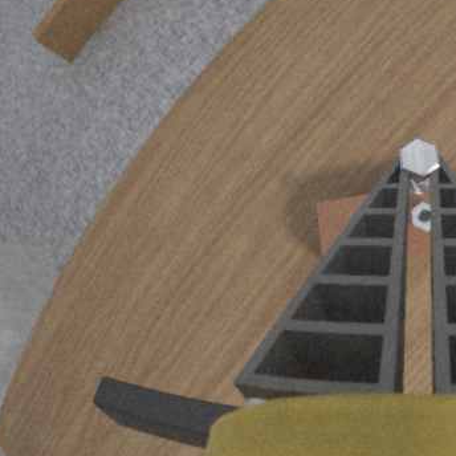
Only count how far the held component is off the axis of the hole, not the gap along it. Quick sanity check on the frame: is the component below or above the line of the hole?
Below
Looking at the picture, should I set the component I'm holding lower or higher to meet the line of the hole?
higher
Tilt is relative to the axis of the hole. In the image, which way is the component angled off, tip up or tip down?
Tip down
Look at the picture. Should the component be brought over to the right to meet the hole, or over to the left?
left
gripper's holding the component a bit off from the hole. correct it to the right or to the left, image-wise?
to the left
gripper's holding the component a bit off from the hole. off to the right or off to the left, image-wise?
to the right
